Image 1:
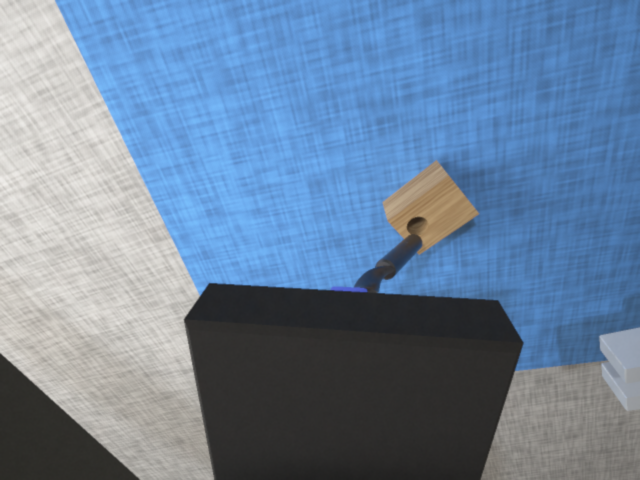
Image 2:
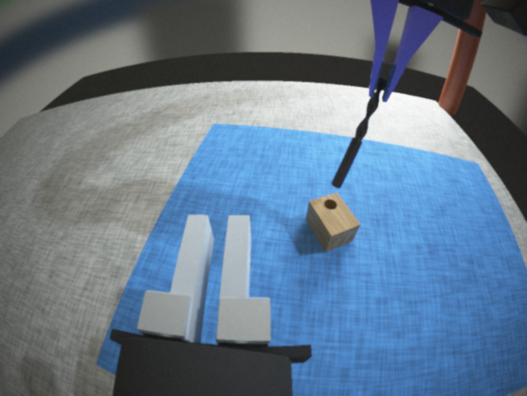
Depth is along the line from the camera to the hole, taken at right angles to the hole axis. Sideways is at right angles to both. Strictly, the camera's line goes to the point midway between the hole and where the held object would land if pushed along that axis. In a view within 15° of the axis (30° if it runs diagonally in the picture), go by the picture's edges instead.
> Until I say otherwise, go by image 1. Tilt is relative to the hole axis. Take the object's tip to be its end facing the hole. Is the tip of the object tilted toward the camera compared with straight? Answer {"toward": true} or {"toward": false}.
{"toward": false}
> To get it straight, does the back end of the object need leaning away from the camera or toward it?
Away from the camera
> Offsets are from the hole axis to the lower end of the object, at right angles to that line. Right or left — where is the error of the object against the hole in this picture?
Left
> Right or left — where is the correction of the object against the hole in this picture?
Right
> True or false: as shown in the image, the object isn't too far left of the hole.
False
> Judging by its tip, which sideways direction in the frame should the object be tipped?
Left
